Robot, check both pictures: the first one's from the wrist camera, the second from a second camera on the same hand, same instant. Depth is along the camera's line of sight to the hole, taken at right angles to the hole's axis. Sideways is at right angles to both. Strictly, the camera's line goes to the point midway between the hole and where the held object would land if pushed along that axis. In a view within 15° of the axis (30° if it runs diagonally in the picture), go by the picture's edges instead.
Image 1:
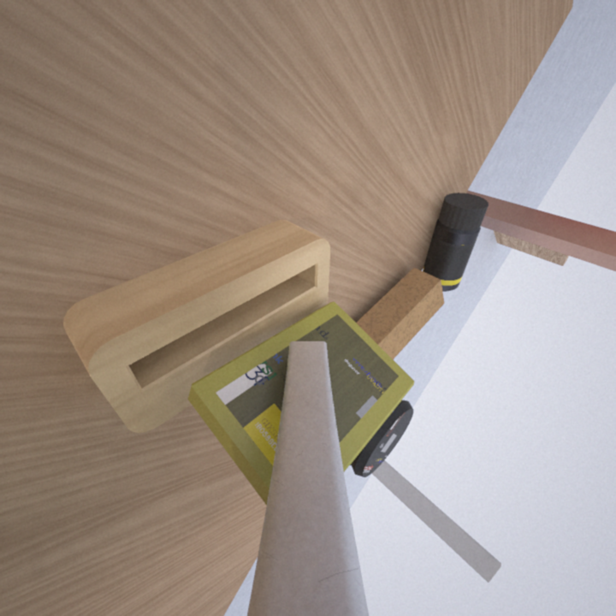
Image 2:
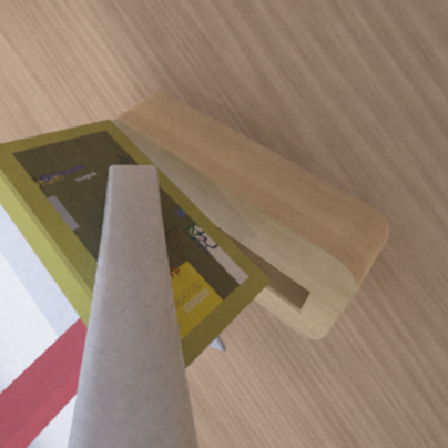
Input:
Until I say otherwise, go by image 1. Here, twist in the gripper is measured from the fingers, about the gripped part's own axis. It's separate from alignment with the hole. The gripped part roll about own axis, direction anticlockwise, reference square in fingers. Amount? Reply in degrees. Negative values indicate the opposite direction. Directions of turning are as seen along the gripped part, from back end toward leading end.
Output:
-10
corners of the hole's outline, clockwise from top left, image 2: [123, 161], [309, 293], [299, 311], [124, 180]
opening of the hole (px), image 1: [241, 318]
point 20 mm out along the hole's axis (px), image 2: [148, 281]
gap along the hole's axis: 4 mm
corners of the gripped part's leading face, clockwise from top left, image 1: [191, 383], [331, 302], [324, 312], [188, 394]
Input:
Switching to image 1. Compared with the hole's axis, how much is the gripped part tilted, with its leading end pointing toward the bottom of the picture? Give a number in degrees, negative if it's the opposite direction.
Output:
-8
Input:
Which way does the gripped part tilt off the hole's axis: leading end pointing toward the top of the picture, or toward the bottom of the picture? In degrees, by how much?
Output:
up, 8 deg
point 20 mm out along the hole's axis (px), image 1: [292, 361]
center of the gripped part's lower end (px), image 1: [272, 340]
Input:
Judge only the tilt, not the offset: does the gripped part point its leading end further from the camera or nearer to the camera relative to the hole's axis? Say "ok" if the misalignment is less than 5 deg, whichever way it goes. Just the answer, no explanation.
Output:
nearer
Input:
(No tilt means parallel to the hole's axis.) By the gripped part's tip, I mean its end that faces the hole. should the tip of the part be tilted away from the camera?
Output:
yes
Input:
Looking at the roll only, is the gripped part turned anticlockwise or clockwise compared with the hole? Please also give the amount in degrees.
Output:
clockwise, 11 deg
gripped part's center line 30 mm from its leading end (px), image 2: [80, 246]
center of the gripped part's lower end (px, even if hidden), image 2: [175, 198]
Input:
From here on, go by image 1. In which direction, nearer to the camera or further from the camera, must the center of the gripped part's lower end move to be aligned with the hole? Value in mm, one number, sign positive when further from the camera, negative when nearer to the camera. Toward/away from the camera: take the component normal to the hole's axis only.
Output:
-12
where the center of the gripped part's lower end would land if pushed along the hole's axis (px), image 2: [185, 189]
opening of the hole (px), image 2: [201, 227]
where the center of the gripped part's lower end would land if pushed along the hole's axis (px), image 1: [263, 333]
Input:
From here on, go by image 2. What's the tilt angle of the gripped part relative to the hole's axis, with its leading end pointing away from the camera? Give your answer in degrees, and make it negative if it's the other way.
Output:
19
